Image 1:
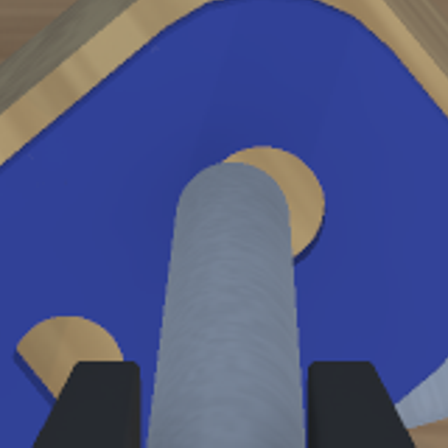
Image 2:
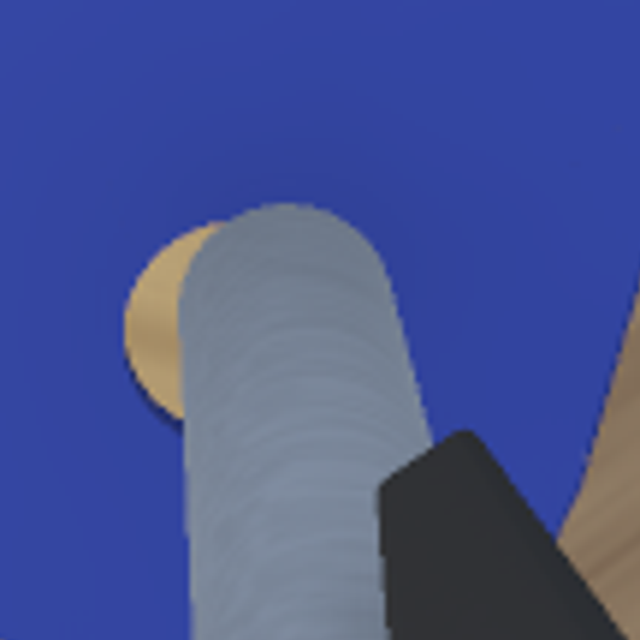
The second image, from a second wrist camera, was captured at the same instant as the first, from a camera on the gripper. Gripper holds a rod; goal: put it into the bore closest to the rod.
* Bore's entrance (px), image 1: [262, 210]
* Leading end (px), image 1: [232, 219]
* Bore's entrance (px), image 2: [241, 336]
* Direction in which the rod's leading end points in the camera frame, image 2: [-0.01, -0.11, 0.99]

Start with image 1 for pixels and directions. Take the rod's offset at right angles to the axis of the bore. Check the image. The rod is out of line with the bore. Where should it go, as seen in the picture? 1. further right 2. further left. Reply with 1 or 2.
1

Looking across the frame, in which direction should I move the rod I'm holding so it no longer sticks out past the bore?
To the right.
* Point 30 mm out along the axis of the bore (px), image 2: [267, 580]
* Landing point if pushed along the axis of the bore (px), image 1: [232, 213]
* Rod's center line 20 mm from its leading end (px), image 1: [230, 313]
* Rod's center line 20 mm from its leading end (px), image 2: [307, 452]
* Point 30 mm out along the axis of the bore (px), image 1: [269, 354]
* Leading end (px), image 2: [285, 310]
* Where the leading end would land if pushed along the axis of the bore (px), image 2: [284, 300]

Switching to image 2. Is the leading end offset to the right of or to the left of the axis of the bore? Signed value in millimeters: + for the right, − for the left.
2.5

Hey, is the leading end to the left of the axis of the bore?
No
